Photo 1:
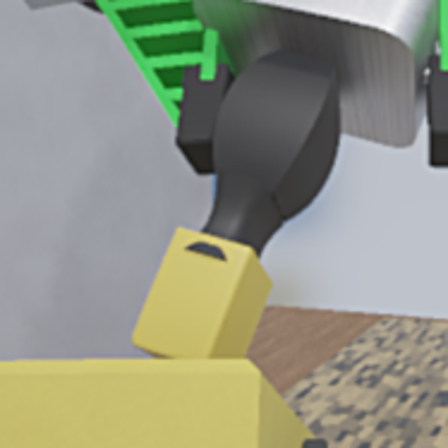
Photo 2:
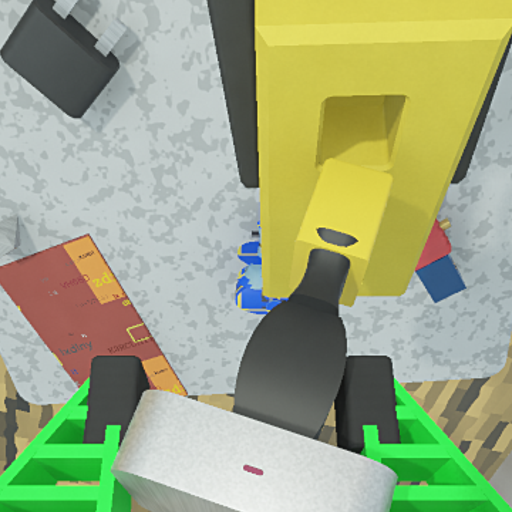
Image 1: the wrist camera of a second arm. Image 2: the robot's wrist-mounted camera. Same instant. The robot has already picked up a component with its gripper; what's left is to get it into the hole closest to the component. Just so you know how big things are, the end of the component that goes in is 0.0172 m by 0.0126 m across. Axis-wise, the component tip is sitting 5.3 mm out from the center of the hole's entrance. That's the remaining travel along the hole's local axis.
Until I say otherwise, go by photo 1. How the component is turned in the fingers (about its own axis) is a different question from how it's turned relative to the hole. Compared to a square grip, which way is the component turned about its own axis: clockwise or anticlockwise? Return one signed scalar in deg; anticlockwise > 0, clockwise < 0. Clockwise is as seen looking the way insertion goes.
0
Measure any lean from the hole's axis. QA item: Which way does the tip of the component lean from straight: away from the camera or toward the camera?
The tip leans 7° away from the camera.
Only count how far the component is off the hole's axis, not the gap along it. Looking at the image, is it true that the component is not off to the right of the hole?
No
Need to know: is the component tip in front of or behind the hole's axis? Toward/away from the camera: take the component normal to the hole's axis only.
behind
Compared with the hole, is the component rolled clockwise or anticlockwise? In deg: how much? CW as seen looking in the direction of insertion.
2 degrees clockwise
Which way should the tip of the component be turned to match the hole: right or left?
Right
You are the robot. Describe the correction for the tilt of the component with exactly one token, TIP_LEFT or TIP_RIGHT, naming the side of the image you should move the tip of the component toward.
TIP_RIGHT
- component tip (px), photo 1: [183, 367]
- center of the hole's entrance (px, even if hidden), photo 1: [160, 390]
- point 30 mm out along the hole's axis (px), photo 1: [179, 190]
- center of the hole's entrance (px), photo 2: [359, 136]
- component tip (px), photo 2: [353, 194]
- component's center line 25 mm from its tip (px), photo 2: [315, 307]
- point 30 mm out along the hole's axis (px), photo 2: [371, 286]
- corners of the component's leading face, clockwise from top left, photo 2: [327, 156], [394, 175], [375, 228], [317, 211]
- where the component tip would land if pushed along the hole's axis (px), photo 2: [351, 171]
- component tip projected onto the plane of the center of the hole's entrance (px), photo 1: [181, 401]
